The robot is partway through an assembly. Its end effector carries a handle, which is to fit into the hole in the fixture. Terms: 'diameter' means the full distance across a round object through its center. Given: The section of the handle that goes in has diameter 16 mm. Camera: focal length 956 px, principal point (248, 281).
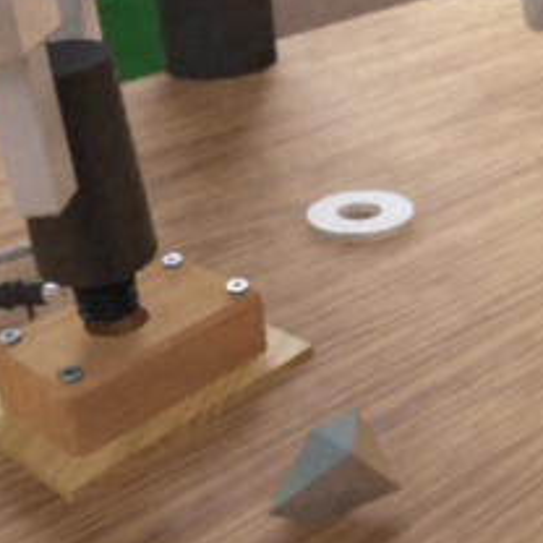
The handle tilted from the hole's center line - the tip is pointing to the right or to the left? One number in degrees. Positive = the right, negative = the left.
+2

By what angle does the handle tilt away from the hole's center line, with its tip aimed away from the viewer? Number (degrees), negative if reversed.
+5

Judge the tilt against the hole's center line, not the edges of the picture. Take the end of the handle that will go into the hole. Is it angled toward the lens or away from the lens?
Away from the lens

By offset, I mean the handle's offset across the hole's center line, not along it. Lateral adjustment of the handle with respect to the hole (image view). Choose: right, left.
Right

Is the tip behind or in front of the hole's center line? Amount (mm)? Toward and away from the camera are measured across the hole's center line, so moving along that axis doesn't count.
in front, 2.1 mm

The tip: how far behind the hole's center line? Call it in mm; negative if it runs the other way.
-2.1
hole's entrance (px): (116, 320)
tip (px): (109, 308)
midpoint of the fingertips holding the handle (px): (74, 171)
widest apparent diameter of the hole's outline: 67 px
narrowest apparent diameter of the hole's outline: 31 px
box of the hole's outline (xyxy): [83, 304, 149, 337]
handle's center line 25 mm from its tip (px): (89, 218)
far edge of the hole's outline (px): (113, 305)
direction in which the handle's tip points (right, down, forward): [0.11, 0.84, 0.52]
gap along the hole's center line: 4.7 mm
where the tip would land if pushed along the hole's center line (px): (112, 324)
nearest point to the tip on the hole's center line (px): (113, 303)
